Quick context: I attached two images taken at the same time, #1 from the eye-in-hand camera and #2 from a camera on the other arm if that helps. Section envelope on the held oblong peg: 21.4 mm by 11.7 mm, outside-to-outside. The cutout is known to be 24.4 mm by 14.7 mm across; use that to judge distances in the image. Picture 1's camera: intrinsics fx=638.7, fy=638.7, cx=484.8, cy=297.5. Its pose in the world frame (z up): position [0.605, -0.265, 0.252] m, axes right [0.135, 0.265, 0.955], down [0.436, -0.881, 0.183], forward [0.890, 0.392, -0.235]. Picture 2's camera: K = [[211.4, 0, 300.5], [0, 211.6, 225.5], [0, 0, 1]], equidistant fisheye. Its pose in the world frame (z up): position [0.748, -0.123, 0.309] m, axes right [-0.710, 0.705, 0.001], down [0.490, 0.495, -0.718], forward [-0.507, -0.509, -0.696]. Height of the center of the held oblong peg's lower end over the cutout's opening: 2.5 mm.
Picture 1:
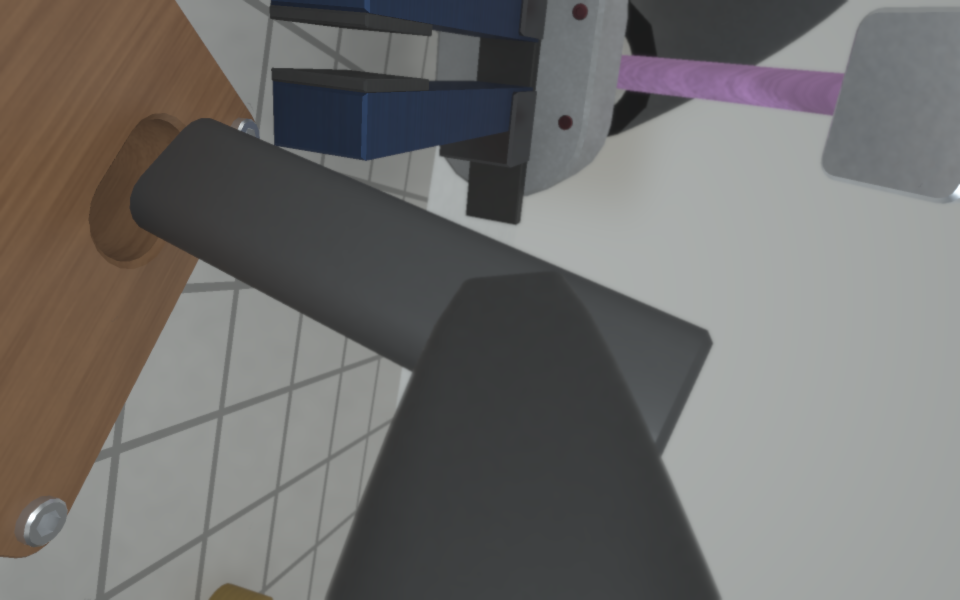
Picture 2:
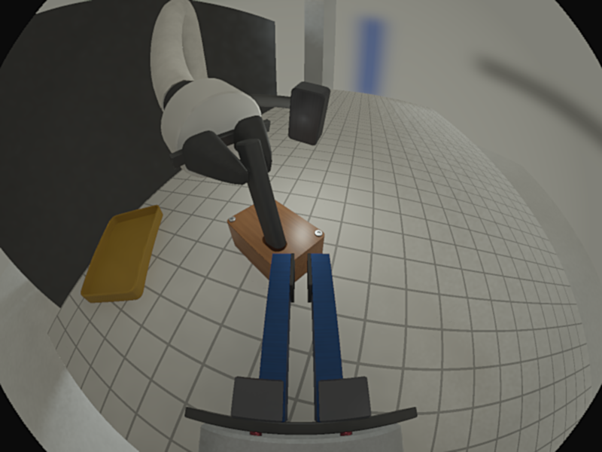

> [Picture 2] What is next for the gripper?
Swing the held oblong peg's rear end 8° right and 12° closer to the camera, pivoting on its tip. Shift the held oblong peg 2 mm left and 4 mm farther from the camera. Then push it straight in.
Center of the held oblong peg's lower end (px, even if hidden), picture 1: (178, 173)
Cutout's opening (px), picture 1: (149, 190)
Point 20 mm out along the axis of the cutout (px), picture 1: (258, 209)
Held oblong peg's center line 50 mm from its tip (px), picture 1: (434, 295)
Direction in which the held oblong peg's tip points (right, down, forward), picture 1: [-0.86, -0.40, 0.33]
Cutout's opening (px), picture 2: (273, 241)
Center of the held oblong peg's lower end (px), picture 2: (276, 242)
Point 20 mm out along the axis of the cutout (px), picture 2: (271, 224)
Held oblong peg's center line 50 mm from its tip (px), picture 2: (259, 188)
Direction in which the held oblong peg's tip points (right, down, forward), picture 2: [0.18, 0.82, 0.54]
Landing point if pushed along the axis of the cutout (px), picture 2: (276, 244)
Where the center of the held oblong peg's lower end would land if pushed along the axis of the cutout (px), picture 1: (165, 170)
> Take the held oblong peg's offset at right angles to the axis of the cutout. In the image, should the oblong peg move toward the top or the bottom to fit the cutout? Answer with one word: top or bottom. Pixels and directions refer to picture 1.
bottom
